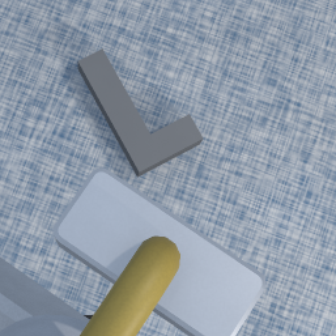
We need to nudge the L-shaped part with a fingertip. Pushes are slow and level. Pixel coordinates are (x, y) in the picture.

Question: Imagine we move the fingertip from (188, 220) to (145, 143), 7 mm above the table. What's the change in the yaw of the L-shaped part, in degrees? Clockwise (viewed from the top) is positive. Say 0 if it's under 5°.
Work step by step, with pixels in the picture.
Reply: In the picture, it goes mostly up.
The center of mass is at (134, 119).
The push's line passes through the center of mass.
Pushing up, through the center of mass, slides it with almost no turn.
Answer: 0
